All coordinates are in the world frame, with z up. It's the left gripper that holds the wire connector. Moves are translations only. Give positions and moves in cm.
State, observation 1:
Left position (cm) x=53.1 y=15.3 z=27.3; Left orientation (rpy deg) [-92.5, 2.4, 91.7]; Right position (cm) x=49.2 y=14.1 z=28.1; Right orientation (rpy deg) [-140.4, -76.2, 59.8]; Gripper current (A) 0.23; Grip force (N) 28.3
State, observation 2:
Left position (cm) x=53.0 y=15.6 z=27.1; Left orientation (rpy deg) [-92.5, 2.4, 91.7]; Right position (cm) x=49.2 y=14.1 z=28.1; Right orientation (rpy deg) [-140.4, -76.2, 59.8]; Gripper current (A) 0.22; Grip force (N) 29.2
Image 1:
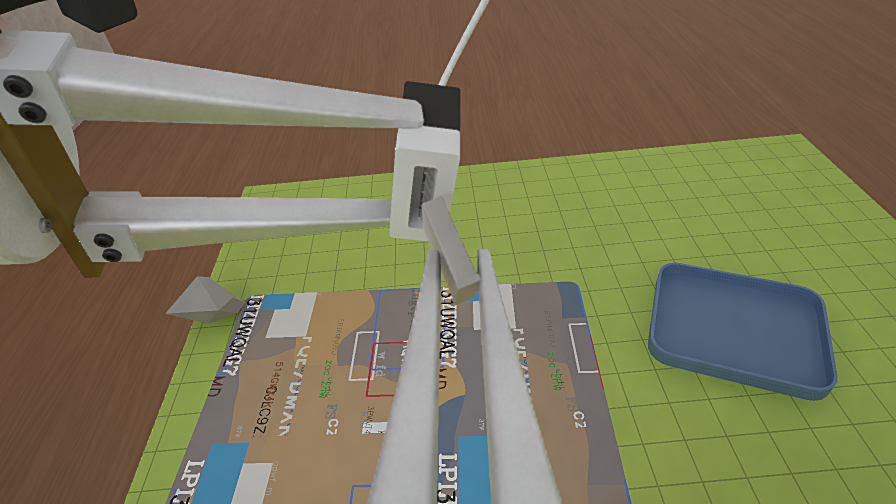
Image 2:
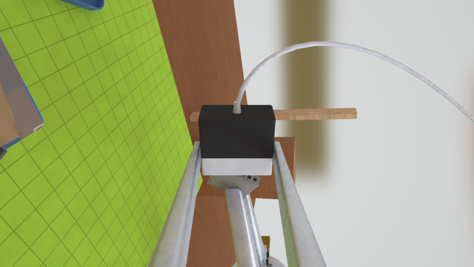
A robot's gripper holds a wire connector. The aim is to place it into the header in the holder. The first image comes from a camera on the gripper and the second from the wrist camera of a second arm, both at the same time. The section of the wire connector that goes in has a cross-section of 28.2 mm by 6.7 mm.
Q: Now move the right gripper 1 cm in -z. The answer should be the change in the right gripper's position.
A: x=0.0 y=0.0 z=-1.0
